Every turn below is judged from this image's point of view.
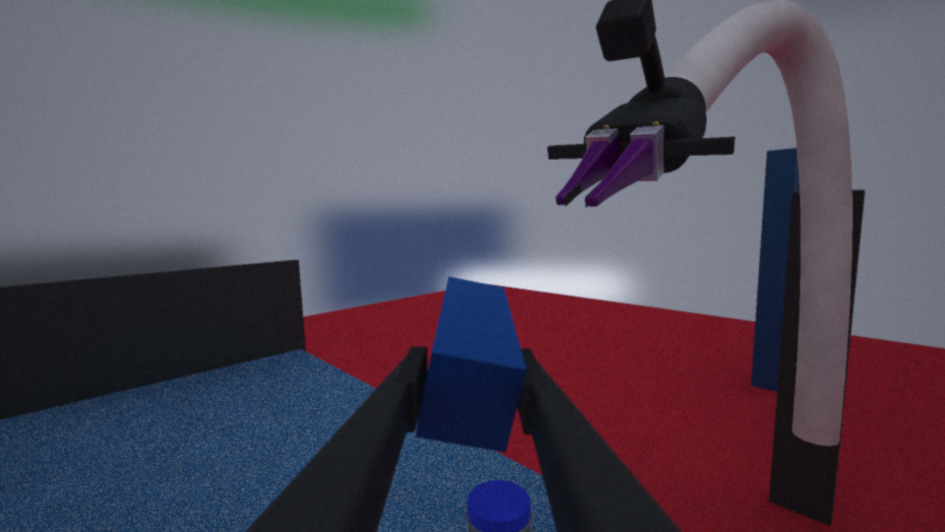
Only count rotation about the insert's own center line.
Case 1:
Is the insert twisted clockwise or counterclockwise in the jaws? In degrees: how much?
clockwise, 10.1°
